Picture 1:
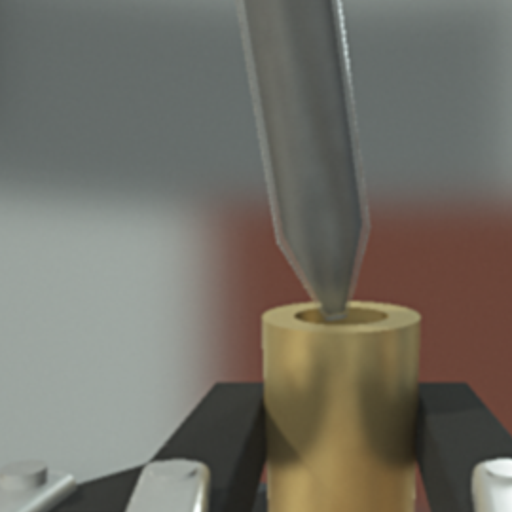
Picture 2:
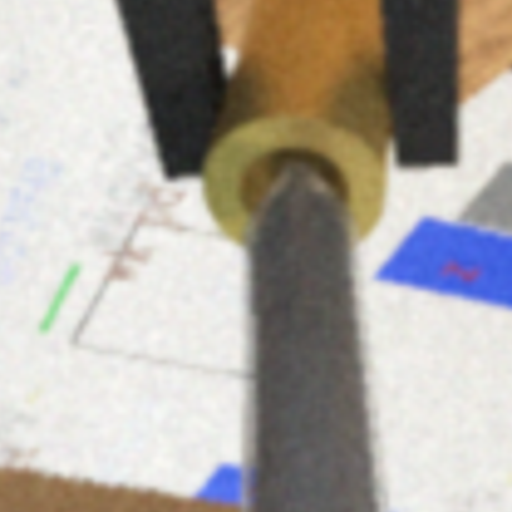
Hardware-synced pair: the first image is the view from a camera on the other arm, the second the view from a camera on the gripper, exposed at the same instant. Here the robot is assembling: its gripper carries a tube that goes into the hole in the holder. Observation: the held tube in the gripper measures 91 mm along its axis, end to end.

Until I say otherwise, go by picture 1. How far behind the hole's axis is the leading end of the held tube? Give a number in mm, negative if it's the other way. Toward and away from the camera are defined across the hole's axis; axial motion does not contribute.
-3.4
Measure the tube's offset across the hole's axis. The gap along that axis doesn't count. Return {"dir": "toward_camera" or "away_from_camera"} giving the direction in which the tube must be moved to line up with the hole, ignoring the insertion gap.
{"dir": "away_from_camera"}
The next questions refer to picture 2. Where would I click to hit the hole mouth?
[294, 192]
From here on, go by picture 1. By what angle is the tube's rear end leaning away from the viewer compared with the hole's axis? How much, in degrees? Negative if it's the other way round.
0
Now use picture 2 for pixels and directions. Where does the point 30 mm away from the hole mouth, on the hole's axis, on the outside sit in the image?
[261, 384]
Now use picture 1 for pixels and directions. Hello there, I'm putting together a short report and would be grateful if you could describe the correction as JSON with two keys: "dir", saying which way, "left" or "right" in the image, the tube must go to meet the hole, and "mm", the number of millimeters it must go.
{"dir": "right", "mm": 0.7}
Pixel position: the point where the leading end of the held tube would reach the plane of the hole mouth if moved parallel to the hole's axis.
[336, 320]
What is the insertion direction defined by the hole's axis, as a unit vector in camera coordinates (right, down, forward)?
[0.00, 0.95, 0.30]
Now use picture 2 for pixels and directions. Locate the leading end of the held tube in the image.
[296, 171]
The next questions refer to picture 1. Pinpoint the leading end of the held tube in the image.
[336, 317]
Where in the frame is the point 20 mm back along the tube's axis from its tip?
[314, 174]
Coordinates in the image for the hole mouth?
[341, 315]
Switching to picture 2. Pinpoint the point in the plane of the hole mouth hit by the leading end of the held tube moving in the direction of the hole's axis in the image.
[297, 169]
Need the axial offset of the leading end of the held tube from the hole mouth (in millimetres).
0.4
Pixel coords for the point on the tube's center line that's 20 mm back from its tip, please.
[303, 288]
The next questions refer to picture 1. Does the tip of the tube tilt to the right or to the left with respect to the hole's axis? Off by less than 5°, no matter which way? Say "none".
right
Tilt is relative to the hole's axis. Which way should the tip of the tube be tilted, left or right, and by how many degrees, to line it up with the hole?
Left, 8 degrees
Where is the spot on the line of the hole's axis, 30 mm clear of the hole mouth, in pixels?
[341, 98]
